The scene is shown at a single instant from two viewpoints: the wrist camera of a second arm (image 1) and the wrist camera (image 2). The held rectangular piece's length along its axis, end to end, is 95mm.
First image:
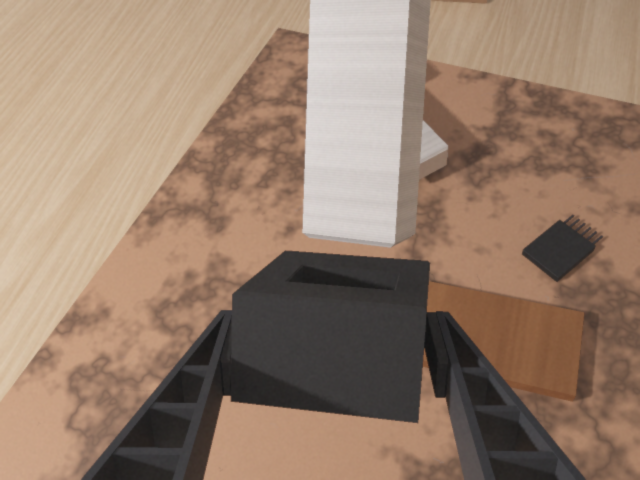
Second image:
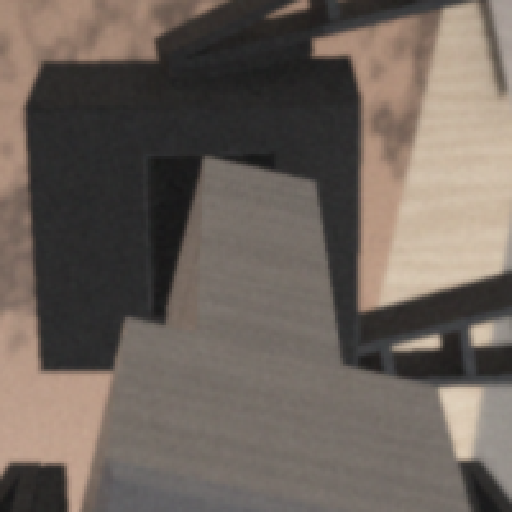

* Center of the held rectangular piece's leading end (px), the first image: (359, 238)
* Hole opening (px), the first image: (345, 276)
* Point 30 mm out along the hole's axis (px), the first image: (351, 144)
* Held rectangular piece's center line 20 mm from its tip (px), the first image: (364, 146)
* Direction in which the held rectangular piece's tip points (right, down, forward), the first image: [-0.04, 0.98, 0.19]
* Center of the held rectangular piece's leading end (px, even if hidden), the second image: (240, 239)
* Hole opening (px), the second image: (211, 237)
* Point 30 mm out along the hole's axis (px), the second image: (208, 324)
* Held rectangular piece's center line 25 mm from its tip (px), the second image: (241, 314)
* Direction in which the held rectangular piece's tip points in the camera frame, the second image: [0.06, -0.37, 0.93]
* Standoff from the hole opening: 9.8 mm
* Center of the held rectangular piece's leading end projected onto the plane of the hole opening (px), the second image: (240, 214)
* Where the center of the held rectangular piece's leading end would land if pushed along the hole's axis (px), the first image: (357, 281)
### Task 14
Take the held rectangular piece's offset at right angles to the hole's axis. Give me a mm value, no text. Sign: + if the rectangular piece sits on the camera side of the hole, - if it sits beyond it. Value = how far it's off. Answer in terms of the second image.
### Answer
3.4
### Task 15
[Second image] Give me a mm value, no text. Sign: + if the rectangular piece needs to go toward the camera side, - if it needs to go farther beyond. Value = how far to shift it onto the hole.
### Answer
-3.4
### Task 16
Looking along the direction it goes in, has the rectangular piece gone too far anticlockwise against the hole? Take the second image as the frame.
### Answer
No
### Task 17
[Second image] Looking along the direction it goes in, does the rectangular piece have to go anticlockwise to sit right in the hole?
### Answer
Yes
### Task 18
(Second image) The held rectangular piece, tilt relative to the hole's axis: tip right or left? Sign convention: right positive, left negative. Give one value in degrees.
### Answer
0
